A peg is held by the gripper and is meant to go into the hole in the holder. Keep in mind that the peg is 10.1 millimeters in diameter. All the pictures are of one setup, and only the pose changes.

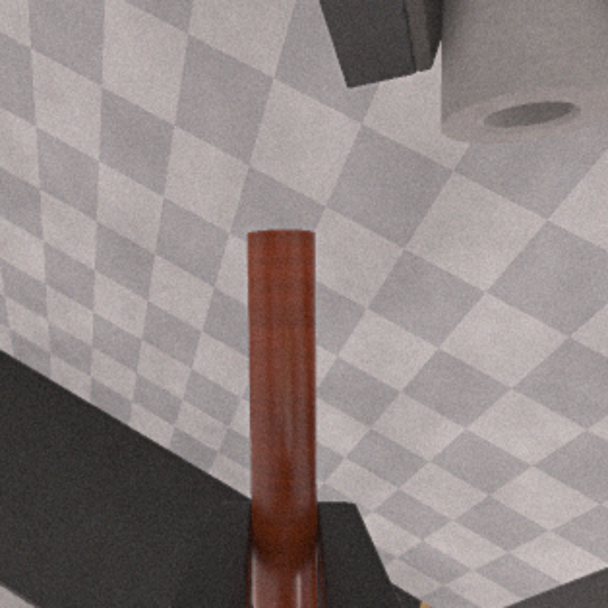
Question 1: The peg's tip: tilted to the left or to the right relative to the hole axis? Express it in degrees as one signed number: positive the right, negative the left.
0
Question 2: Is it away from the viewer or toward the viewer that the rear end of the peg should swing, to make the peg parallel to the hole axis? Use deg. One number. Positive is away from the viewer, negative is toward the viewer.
0
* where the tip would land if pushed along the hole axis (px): (279, 142)

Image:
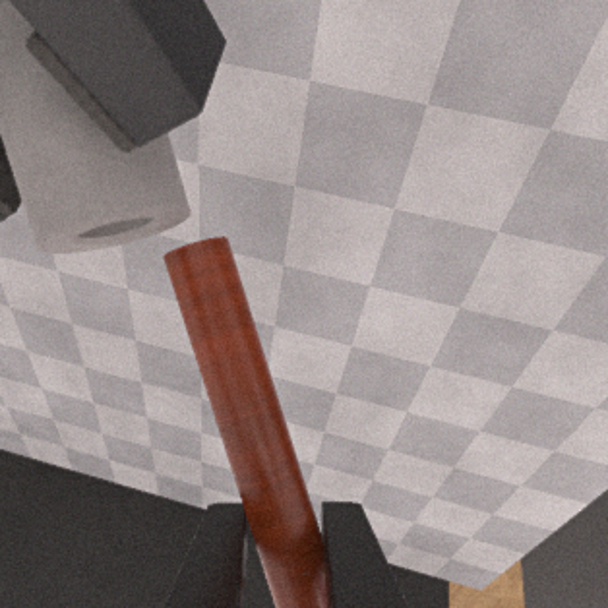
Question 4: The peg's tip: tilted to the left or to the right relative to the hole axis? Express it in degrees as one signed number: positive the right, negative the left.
-1
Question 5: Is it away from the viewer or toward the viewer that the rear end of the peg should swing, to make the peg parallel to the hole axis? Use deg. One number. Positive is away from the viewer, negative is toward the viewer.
2
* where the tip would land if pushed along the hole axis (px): (187, 219)

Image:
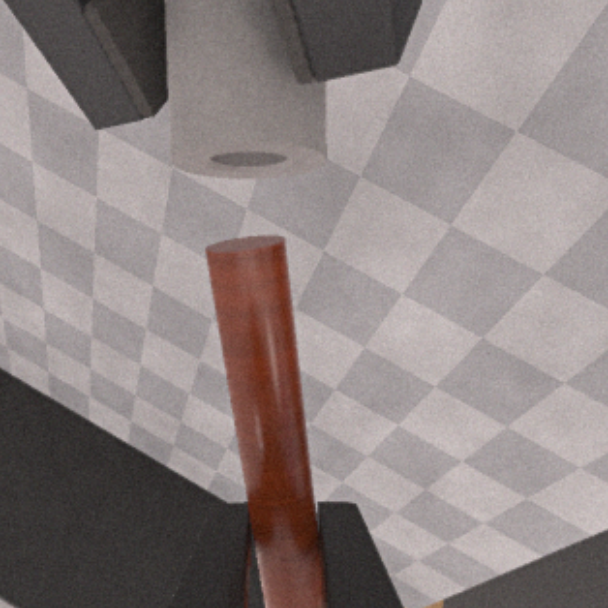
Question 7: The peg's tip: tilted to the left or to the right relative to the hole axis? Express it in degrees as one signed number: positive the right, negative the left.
-7
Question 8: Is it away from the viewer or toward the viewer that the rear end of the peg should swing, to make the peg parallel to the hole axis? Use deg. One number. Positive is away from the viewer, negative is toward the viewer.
-14
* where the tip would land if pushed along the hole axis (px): (243, 149)

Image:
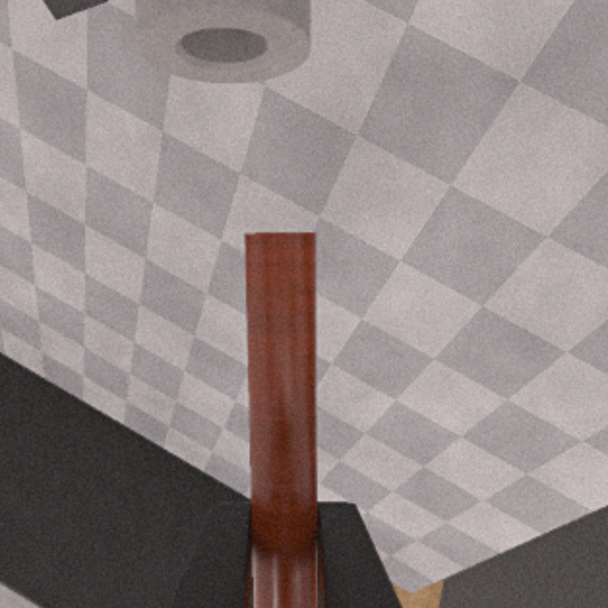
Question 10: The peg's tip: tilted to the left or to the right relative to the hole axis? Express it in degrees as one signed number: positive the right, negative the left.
0
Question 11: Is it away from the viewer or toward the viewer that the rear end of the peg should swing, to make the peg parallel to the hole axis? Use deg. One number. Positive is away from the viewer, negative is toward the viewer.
-3
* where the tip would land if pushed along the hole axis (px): (278, 70)
